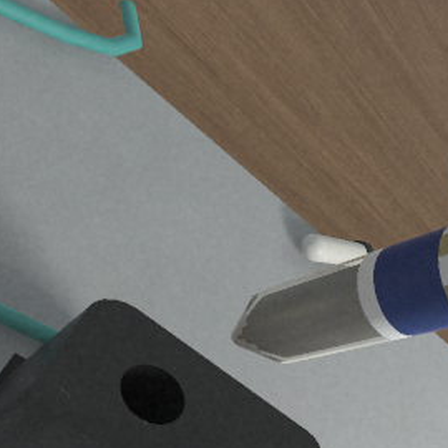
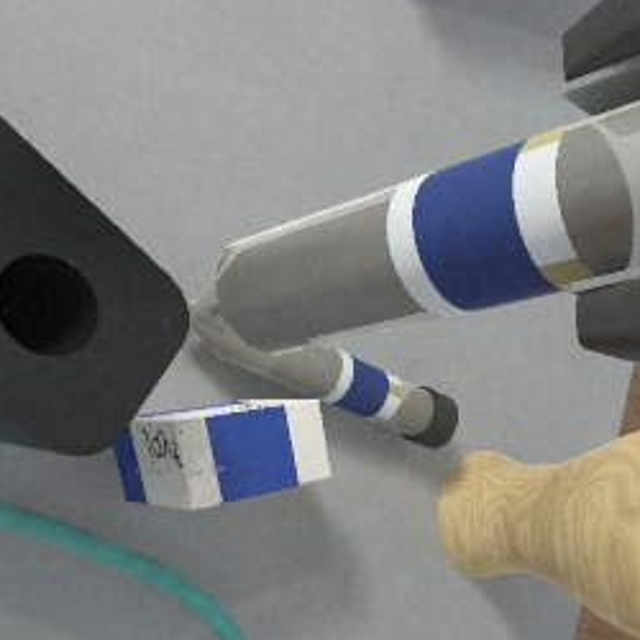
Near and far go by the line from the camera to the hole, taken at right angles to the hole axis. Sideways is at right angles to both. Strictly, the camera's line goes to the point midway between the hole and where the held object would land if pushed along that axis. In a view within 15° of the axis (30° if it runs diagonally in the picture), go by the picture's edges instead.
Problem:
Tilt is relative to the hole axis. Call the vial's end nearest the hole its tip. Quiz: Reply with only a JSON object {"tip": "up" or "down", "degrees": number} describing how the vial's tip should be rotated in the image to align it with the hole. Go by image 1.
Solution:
{"tip": "down", "degrees": 9}

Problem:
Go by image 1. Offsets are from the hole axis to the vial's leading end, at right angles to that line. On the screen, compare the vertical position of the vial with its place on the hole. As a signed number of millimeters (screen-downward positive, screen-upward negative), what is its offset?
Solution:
-1.4 mm

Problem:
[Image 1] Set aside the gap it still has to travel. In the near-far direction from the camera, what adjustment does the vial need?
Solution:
Move it farther from the camera.

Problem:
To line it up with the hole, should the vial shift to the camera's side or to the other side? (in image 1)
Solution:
the other side
